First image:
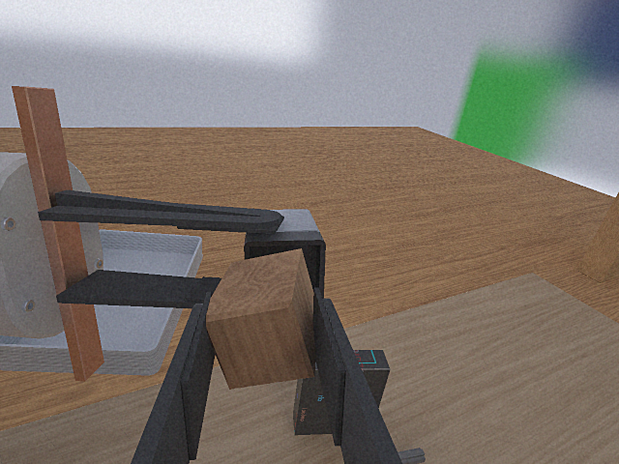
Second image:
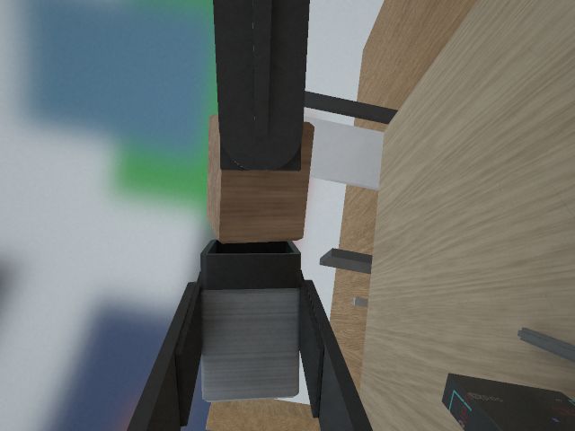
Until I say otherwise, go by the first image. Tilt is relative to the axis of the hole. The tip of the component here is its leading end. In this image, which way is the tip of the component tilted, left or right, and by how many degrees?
Right, 10.8 degrees
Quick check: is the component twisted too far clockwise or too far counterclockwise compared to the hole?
counterclockwise
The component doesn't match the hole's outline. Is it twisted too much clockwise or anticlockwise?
anticlockwise
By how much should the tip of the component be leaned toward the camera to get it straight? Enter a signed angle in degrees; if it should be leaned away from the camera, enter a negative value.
-2.2°
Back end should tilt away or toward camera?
toward
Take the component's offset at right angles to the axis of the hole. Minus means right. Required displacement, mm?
-3.6 mm
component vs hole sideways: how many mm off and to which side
3.6 mm, left
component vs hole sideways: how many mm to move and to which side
3.6 mm, right
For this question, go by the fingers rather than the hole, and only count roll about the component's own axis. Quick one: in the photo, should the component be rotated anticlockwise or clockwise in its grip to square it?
It should be rotated clockwise in its grip.
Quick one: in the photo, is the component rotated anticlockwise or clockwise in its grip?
It's rotated anticlockwise in its grip.
